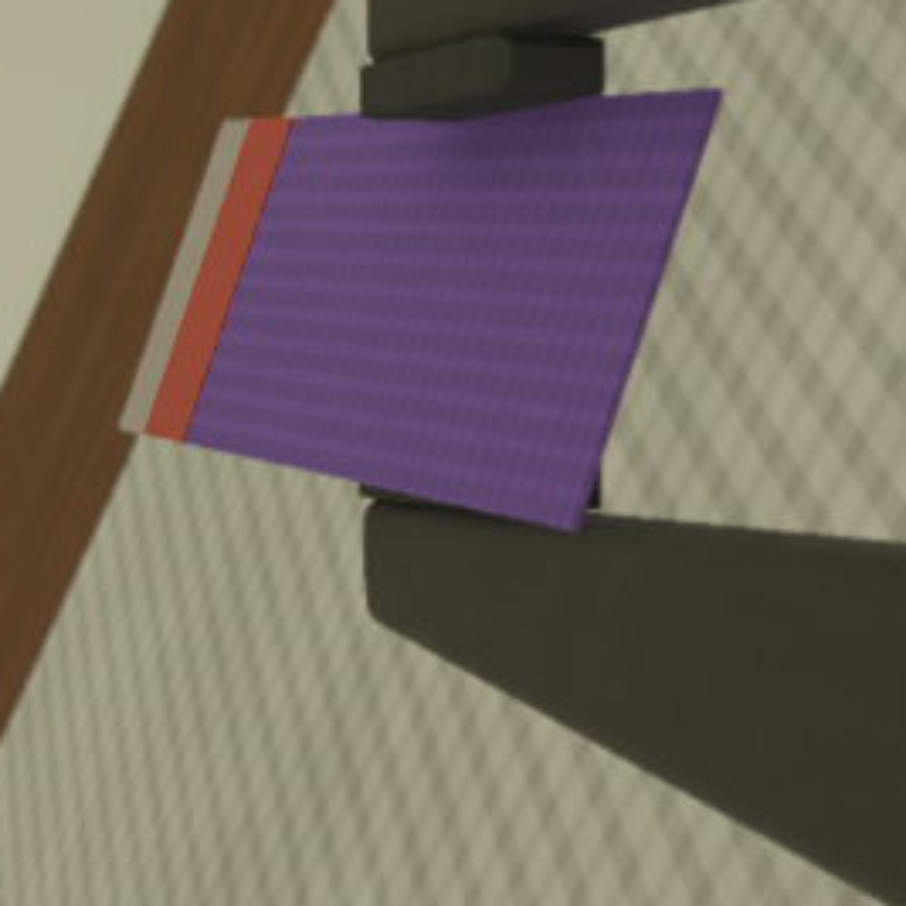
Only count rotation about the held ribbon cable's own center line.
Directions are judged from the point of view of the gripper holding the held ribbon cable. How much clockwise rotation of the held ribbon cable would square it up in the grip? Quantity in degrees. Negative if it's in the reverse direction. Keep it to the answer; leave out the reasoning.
-19

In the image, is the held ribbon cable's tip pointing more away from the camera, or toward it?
away
